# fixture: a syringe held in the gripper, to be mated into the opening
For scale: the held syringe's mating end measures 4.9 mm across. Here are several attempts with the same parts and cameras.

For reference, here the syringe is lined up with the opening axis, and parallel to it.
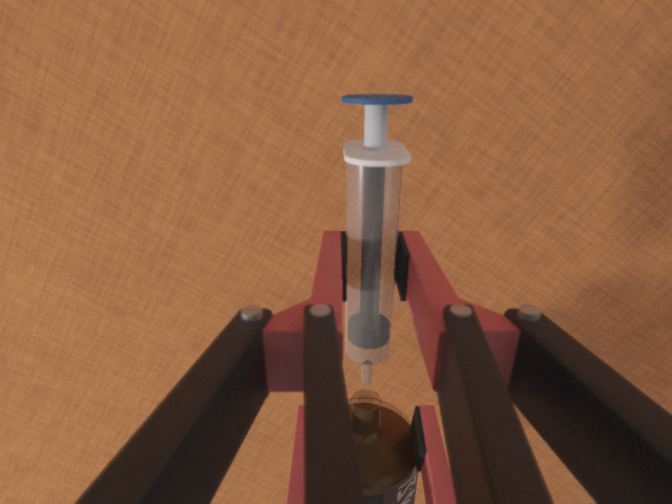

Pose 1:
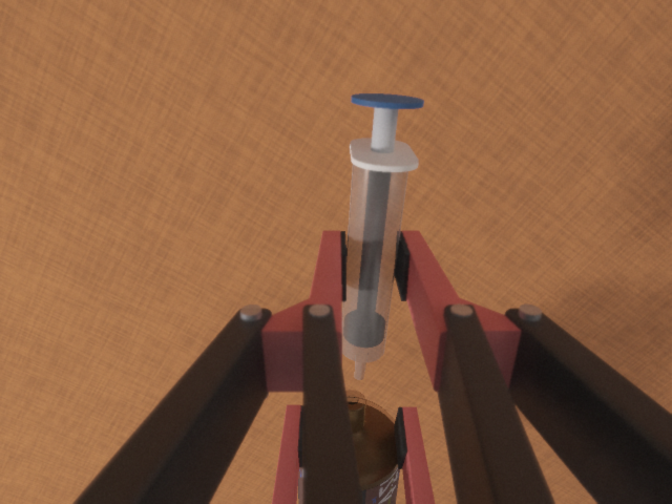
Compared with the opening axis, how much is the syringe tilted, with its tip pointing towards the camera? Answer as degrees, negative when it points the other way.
-1

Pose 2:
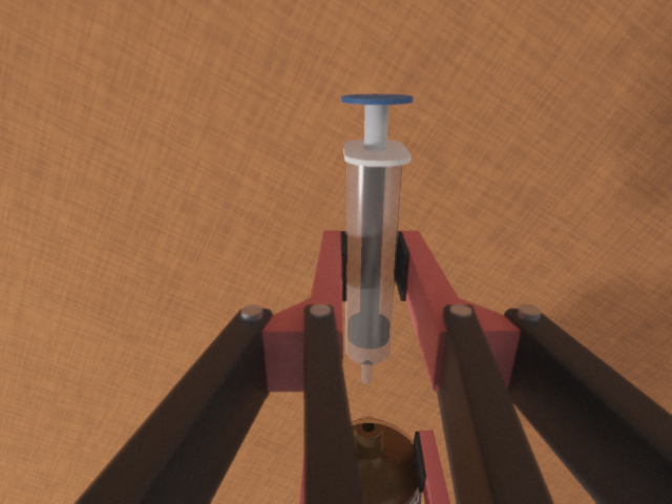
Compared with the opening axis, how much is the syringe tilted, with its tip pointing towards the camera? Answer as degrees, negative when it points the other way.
2

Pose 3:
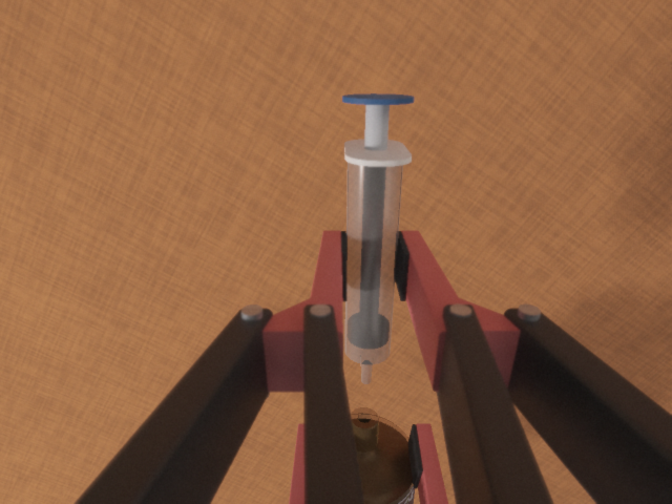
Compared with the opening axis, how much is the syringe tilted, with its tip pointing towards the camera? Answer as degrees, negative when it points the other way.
0

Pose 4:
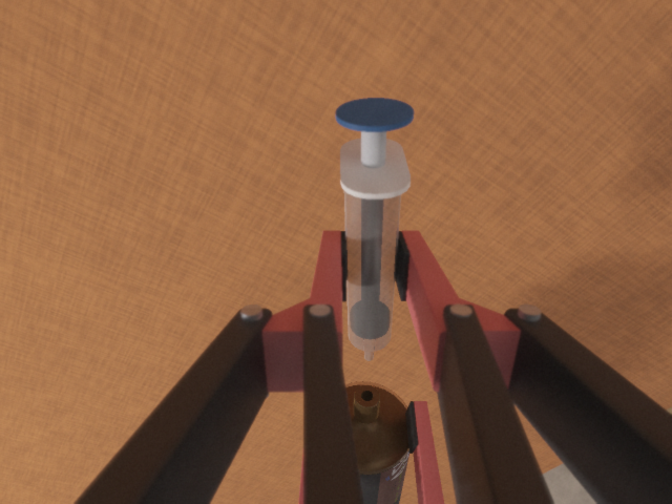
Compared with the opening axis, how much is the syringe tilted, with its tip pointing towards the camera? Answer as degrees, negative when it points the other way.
-2

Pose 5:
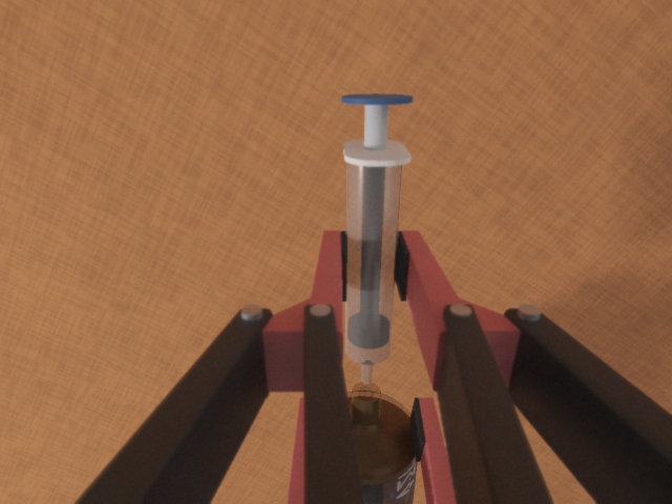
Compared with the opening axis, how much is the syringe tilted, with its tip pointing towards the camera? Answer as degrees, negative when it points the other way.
0
